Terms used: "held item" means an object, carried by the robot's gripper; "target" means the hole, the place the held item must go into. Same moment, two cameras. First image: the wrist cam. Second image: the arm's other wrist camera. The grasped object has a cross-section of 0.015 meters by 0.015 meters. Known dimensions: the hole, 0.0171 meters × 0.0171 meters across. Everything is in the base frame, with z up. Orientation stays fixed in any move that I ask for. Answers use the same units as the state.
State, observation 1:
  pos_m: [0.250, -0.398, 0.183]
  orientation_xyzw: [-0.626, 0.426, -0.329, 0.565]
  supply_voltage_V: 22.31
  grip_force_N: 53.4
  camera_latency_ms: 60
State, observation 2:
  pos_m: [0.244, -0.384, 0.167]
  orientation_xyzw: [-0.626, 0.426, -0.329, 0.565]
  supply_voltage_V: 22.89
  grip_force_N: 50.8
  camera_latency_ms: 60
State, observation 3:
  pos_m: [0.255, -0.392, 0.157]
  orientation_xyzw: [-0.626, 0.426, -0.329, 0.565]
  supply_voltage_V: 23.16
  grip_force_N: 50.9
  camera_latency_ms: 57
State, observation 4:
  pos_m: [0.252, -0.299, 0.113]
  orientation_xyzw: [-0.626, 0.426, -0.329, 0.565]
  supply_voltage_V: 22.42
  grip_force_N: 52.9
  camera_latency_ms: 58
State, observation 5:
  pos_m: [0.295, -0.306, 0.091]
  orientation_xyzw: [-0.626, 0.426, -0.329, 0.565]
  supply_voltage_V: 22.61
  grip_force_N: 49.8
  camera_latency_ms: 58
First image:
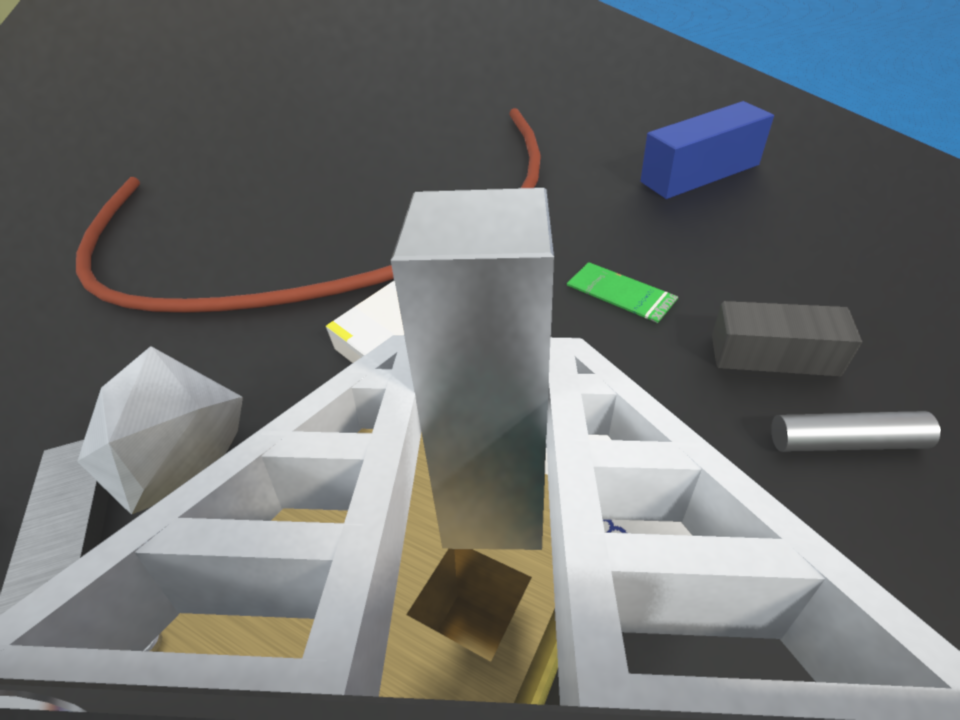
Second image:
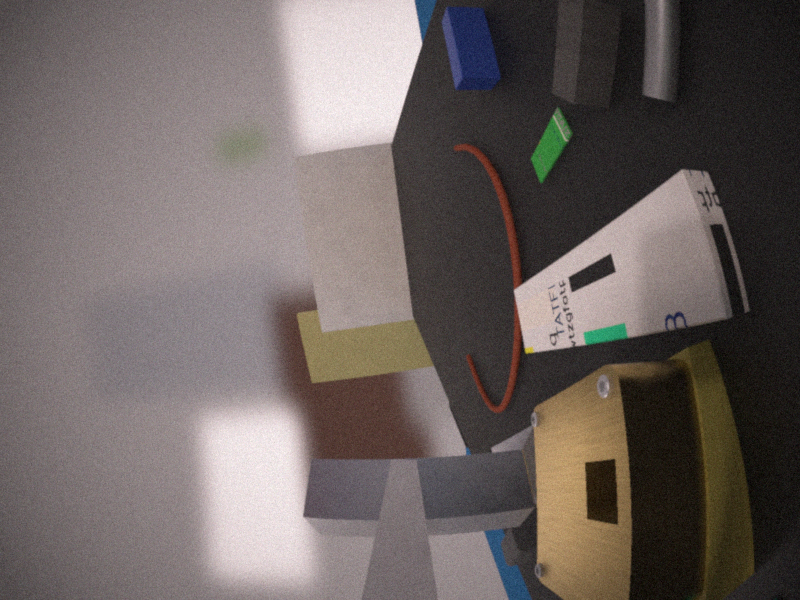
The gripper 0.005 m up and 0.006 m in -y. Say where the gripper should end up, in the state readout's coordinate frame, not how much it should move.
[0.295, -0.312, 0.096]

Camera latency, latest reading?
58 ms

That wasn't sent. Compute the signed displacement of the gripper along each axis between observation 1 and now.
[0.045, 0.092, -0.092]
